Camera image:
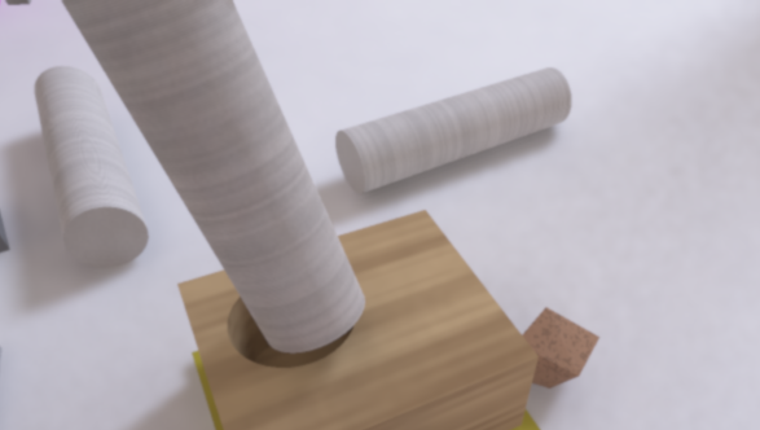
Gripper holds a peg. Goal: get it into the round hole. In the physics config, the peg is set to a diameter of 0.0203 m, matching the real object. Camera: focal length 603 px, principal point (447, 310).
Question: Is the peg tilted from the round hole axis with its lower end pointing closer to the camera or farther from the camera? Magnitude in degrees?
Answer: closer, 14 deg

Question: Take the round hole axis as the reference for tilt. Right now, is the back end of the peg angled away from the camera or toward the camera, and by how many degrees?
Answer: Away from the camera, 14 degrees

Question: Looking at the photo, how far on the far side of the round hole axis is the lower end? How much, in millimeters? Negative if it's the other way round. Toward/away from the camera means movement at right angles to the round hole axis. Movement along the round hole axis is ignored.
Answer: -5.3

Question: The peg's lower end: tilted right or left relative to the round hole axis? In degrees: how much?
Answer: right, 13 deg

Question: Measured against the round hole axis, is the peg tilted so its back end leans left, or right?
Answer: left
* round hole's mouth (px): (292, 316)
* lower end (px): (315, 315)
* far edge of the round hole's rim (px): (284, 273)
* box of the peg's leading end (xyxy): [266, 283, 364, 352]
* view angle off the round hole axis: 42 deg
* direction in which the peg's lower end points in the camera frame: [0.26, 0.75, 0.61]
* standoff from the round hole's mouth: 4.8 mm
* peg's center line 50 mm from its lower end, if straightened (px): (268, 67)
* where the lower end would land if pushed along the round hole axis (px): (318, 331)
